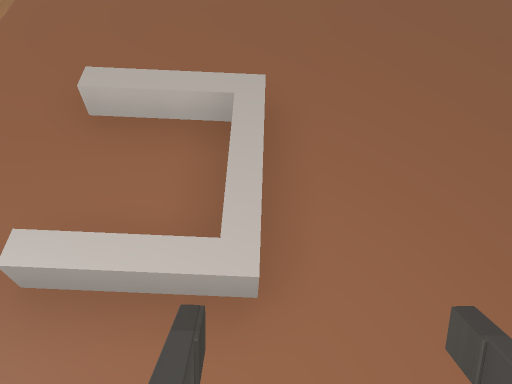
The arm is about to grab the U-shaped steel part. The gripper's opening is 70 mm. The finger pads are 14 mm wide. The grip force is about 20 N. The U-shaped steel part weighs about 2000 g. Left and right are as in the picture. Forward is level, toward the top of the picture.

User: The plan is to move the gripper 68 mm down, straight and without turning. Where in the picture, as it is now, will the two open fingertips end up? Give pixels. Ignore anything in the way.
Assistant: (217, 377) and (381, 377)

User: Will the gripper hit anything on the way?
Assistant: No

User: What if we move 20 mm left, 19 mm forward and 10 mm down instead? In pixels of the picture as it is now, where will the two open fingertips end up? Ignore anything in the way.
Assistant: (152, 277) and (362, 278)

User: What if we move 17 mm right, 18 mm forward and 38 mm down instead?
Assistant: (260, 312) and (438, 313)

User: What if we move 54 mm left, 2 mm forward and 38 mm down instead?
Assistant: (63, 352) and (256, 353)

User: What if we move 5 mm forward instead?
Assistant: (206, 308) and (442, 309)
